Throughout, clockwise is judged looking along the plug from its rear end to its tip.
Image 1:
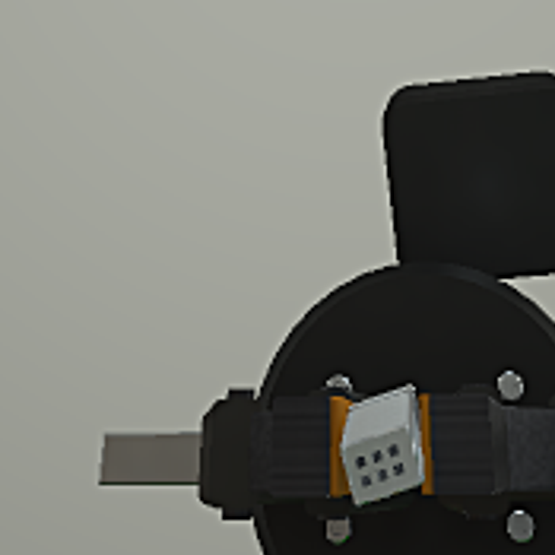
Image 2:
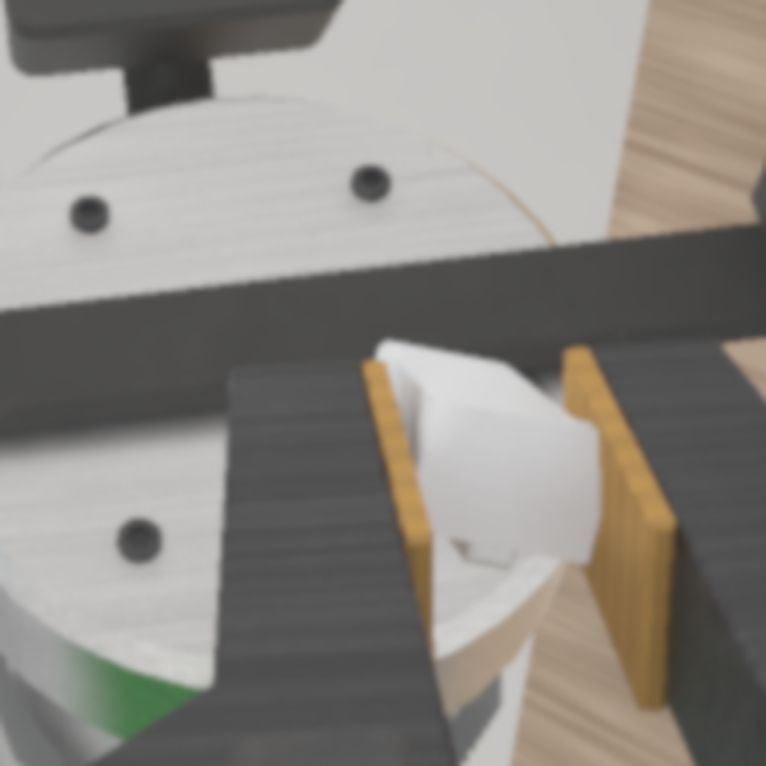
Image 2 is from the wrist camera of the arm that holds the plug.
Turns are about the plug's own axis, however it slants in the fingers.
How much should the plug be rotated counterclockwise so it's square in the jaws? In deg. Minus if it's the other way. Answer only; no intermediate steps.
+16

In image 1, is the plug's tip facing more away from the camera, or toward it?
Toward

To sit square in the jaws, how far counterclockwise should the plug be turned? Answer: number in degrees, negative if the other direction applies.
+16
